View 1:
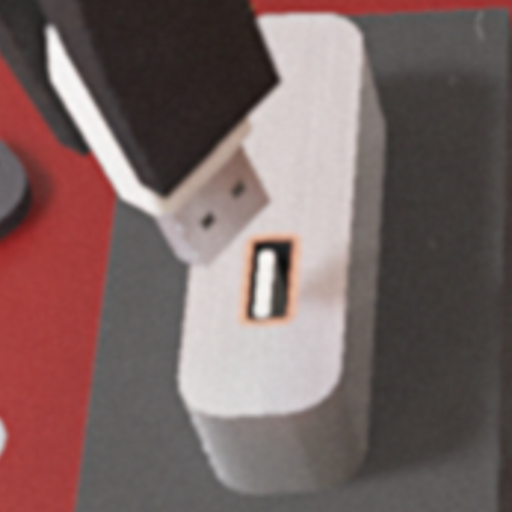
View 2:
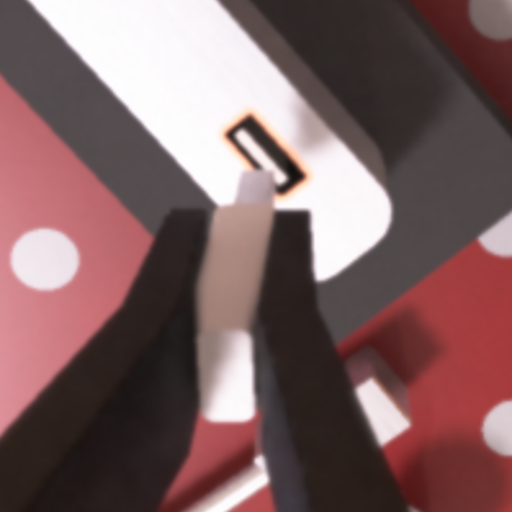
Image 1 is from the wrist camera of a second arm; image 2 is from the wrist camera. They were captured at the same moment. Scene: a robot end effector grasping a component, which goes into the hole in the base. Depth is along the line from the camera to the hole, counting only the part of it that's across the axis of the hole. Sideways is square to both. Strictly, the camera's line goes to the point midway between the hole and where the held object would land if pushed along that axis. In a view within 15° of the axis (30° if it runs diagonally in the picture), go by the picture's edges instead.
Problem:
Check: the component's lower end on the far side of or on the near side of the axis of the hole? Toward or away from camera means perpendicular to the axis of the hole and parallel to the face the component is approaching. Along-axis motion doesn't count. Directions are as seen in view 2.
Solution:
far side
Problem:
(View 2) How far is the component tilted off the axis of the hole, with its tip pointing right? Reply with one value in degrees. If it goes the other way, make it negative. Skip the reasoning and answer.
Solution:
4
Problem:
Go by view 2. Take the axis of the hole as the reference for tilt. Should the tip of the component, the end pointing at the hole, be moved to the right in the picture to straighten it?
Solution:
No
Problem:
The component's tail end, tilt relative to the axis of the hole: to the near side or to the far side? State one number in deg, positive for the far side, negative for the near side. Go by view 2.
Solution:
4
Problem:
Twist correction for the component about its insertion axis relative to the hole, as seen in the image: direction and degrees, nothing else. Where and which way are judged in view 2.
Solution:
counterclockwise 38°
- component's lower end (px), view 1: [226, 229]
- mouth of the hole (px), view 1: [270, 279]
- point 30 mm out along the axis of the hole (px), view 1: [209, 107]
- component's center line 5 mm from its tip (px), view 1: [211, 201]
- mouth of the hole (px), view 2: [265, 155]
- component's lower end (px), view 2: [259, 209]
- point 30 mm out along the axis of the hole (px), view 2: [262, 252]
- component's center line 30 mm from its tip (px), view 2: [233, 338]
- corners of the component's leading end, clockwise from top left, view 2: [240, 168], [274, 168], [277, 250], [243, 250]
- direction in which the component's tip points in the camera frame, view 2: [0.00, -0.33, 0.94]
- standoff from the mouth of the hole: 11.5 mm
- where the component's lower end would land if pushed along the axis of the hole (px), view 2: [260, 175]
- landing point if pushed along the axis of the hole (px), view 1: [248, 291]
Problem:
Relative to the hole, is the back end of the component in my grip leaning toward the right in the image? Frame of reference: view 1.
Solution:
No
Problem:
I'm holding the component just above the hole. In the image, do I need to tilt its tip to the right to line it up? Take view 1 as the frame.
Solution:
No
